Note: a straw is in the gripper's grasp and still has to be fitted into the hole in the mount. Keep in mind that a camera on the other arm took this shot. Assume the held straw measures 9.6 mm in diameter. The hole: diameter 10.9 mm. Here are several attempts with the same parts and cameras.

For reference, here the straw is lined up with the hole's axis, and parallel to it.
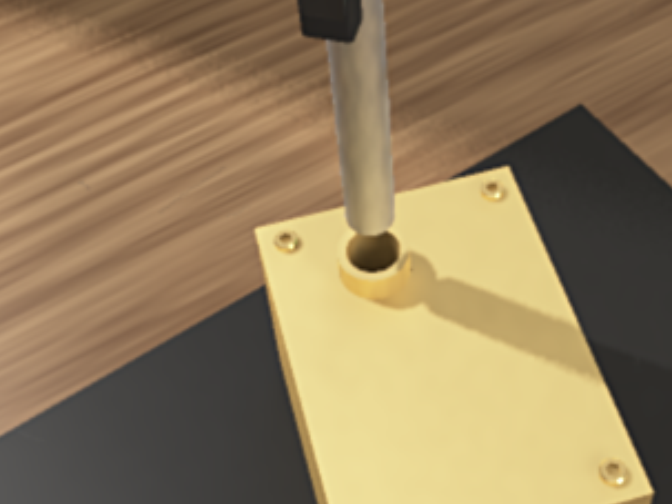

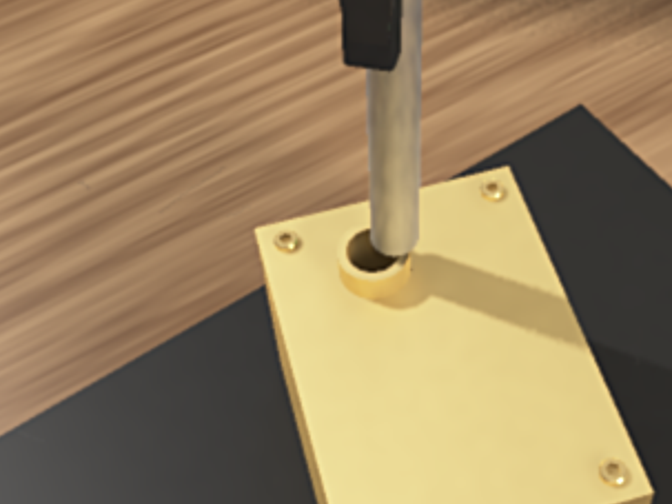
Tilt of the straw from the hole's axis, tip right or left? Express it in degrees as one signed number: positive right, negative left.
-2
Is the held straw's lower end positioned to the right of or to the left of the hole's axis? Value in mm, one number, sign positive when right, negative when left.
+4.4
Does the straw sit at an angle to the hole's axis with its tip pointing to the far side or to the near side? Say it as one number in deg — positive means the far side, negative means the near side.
-2
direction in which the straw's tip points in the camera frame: [0.00, 0.66, 0.75]

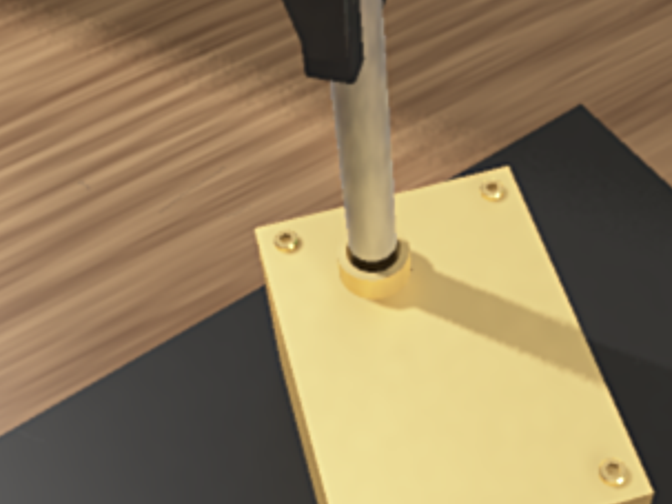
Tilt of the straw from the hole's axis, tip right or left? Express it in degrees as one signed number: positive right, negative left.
0
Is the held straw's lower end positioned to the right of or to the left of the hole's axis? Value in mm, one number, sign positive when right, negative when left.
0.0
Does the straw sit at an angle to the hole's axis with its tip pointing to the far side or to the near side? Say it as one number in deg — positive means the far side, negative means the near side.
+1
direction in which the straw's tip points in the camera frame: [0.04, 0.63, 0.77]
